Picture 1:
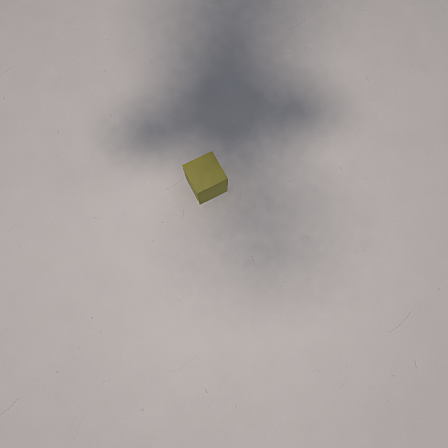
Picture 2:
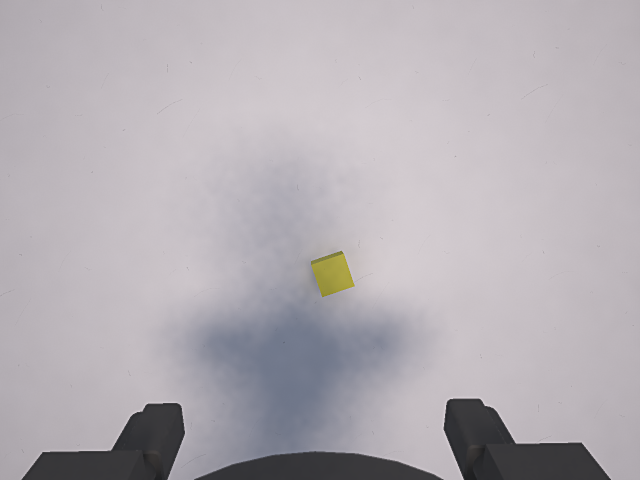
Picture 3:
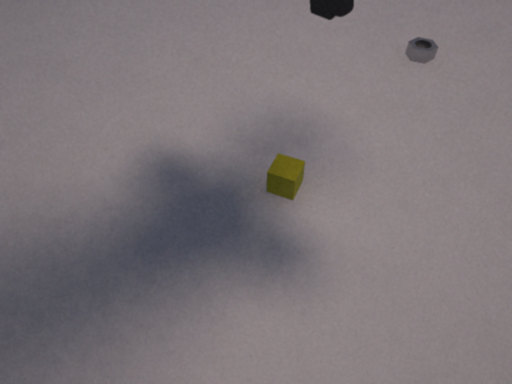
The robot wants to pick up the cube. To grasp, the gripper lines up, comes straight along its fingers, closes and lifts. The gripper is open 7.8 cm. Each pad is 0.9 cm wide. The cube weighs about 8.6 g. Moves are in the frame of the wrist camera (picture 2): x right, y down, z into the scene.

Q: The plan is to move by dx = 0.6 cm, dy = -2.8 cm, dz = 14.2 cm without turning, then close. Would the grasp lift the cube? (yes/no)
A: yes

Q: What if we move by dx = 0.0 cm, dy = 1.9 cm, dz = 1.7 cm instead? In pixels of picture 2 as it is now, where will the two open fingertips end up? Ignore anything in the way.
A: (200, 452) and (429, 448)

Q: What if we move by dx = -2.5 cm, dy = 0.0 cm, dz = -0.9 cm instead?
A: (82, 434) and (366, 429)

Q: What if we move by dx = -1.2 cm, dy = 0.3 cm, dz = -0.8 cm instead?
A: (132, 441) and (411, 436)

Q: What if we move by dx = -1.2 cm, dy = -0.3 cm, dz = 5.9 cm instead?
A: (201, 354) and (377, 352)

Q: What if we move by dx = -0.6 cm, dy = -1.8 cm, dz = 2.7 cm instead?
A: (192, 337) and (406, 334)

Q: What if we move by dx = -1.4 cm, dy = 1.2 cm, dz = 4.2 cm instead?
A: (184, 402) and (378, 399)
